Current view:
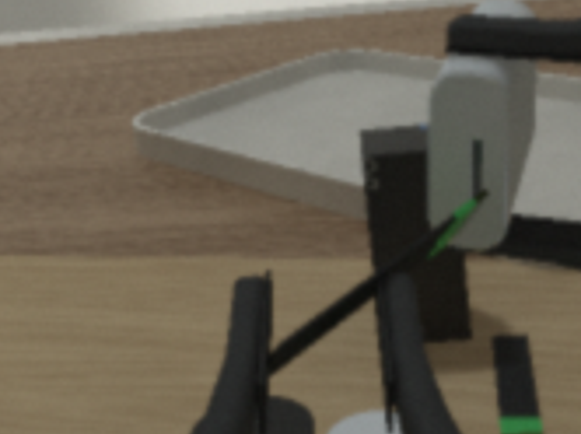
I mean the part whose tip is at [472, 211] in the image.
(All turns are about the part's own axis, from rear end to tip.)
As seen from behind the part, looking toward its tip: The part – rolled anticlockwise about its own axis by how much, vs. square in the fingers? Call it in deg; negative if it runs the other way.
-32

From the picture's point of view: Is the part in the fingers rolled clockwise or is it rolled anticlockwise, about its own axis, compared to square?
Clockwise

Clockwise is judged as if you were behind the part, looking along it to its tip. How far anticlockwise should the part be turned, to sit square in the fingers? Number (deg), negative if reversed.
32

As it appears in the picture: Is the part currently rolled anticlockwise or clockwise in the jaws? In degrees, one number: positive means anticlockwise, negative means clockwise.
-32
